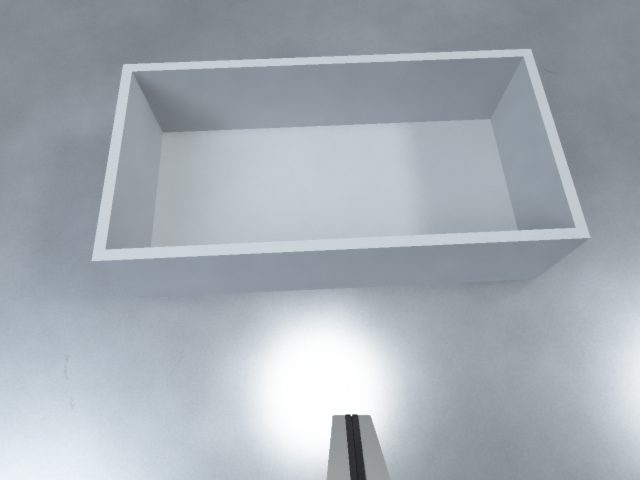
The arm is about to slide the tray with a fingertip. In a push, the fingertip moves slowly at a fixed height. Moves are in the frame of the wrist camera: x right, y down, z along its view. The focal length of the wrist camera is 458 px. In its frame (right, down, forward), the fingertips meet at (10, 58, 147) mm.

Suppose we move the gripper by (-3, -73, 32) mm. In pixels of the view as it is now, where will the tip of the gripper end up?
(338, 200)

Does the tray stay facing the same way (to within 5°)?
Yes.
